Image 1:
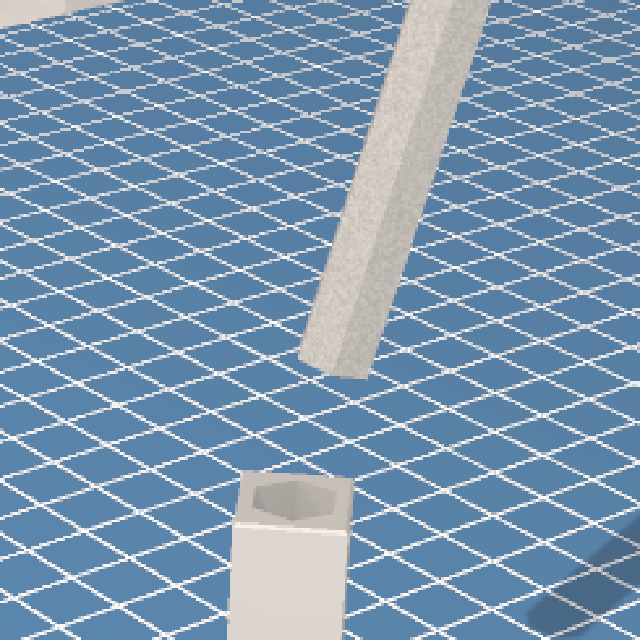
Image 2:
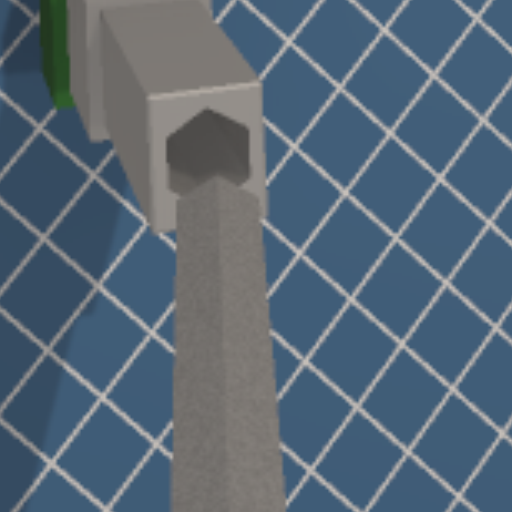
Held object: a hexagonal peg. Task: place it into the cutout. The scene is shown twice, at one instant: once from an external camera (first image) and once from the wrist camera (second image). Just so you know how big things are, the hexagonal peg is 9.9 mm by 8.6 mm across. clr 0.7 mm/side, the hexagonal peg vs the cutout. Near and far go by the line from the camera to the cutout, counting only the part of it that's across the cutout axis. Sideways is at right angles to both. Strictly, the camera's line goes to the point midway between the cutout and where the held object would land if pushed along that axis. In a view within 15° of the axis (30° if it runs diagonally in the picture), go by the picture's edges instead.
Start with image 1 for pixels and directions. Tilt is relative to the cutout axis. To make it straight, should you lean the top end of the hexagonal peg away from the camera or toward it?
toward
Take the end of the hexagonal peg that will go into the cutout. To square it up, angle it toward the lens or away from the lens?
Away from the lens
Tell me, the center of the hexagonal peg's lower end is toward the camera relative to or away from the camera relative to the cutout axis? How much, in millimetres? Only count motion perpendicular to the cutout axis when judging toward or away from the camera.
Toward, 2 mm
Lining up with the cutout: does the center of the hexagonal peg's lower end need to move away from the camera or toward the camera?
Away
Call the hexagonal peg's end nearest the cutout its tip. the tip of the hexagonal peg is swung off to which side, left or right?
left
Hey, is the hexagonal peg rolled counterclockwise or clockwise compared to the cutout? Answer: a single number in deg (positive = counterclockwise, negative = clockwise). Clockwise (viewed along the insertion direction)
0.0
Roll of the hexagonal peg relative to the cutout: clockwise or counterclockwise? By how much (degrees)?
0.0 deg
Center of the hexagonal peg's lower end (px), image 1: [333, 362]
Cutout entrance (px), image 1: [294, 500]
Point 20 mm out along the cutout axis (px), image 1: [303, 350]
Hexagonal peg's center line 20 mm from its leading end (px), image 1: [383, 207]
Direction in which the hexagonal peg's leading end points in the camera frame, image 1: [-0.26, 0.88, 0.40]
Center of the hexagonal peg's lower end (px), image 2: [218, 222]
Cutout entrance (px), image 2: [208, 158]
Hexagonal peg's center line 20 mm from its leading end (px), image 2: [223, 348]
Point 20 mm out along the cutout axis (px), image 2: [254, 236]
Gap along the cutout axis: 19 mm
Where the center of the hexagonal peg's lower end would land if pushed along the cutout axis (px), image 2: [177, 147]
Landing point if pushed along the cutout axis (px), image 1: [323, 508]
